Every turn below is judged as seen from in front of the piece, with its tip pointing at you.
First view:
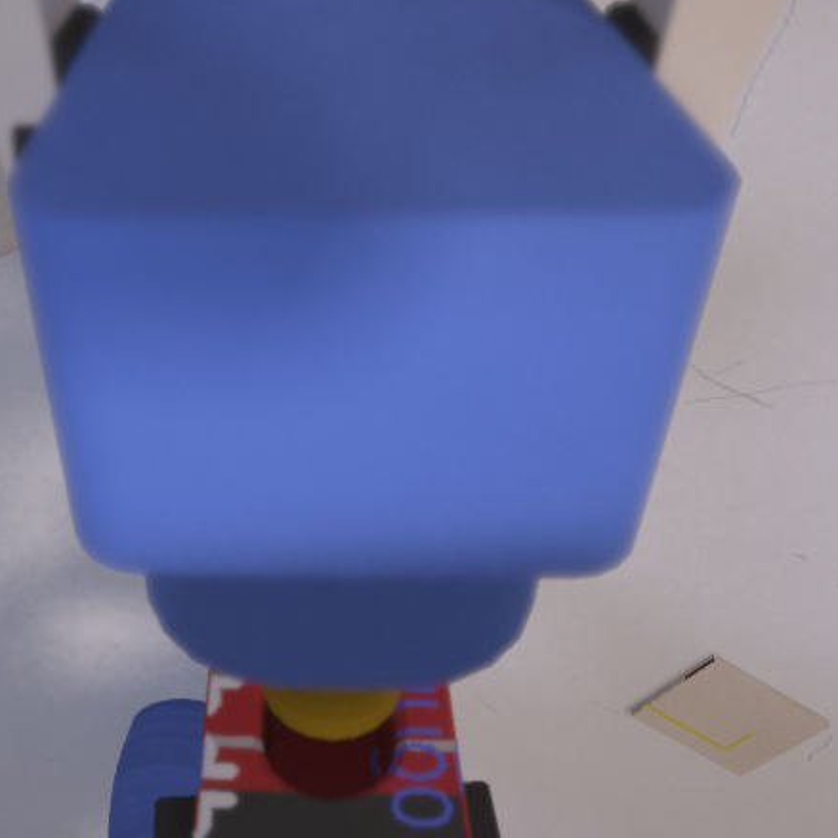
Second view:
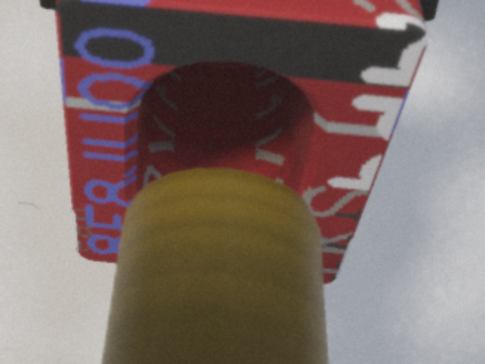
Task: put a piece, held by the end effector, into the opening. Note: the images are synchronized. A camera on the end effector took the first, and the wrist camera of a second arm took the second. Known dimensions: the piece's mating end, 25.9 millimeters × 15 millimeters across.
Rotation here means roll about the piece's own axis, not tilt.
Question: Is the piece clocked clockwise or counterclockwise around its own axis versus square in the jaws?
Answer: clockwise
